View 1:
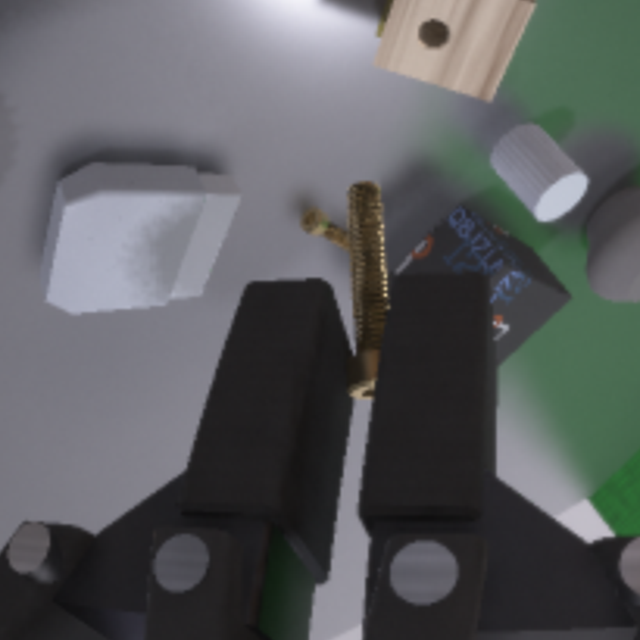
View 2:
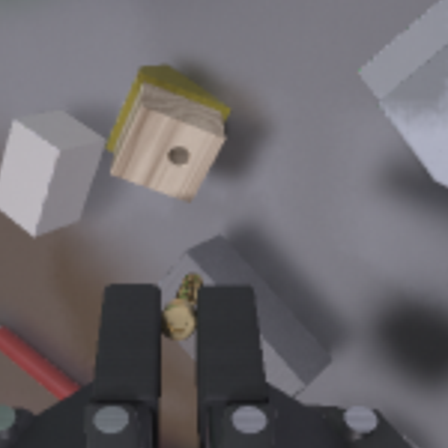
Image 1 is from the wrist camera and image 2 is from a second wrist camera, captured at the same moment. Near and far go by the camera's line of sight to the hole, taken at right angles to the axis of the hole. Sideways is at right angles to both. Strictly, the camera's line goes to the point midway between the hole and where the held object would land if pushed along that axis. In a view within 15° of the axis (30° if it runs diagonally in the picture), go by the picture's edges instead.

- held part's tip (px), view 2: (193, 281)
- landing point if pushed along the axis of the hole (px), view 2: (188, 163)
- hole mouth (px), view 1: (432, 34)
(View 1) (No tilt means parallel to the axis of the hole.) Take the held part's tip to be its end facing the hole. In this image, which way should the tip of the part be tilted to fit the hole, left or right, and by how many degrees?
Right, 15 degrees
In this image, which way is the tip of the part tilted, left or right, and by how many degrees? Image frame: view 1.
Left, 15 degrees
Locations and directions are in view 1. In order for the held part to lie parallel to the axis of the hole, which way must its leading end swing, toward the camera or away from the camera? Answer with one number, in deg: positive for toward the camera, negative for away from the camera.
-18
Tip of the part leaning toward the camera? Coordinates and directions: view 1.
Yes
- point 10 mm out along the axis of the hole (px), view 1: (425, 59)
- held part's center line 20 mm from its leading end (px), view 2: (180, 315)
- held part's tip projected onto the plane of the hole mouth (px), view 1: (417, 25)
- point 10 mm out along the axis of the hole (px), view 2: (179, 176)
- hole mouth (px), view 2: (179, 157)
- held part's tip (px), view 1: (364, 189)
